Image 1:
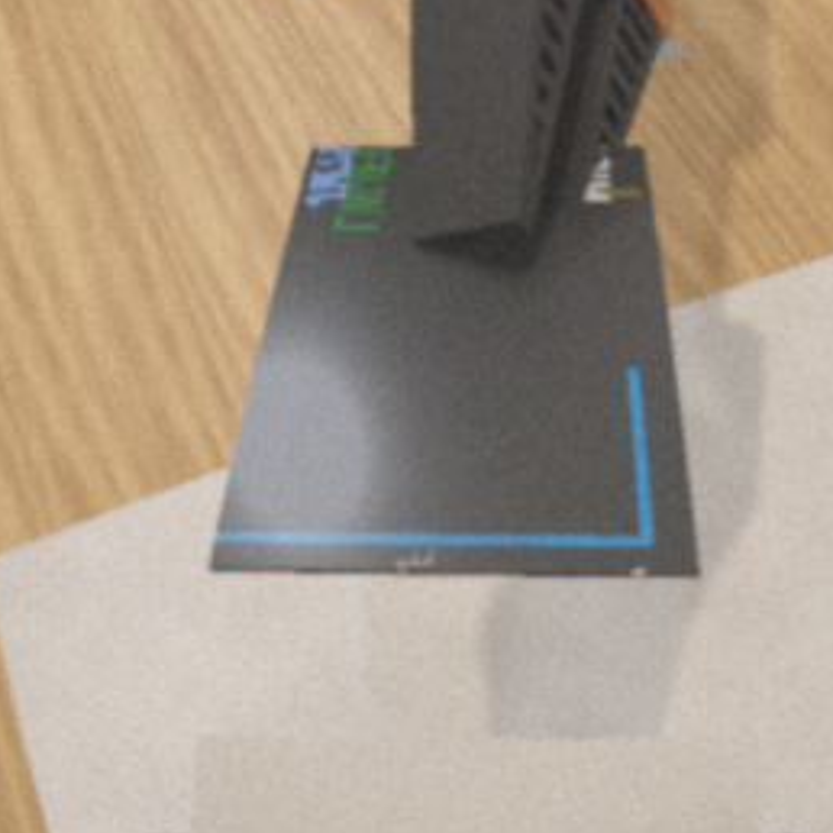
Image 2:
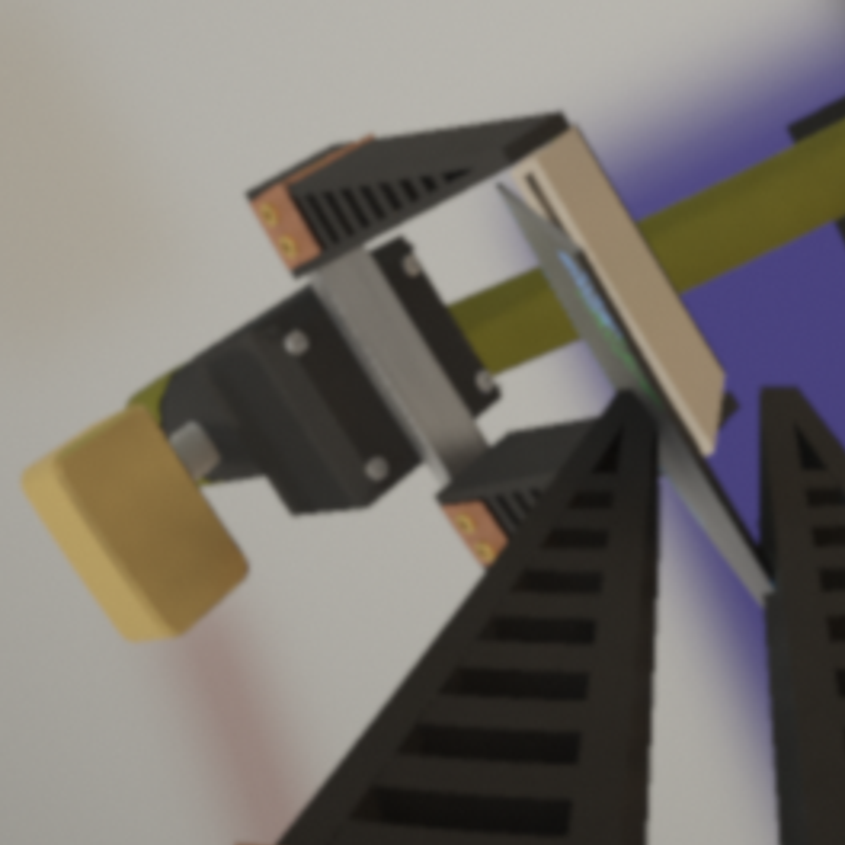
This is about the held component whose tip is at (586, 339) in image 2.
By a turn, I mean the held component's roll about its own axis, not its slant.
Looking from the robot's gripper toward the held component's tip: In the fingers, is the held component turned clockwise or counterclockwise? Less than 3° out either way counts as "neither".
counterclockwise
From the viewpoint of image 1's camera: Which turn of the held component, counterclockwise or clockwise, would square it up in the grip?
counterclockwise
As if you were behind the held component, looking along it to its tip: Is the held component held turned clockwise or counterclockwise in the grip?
counterclockwise
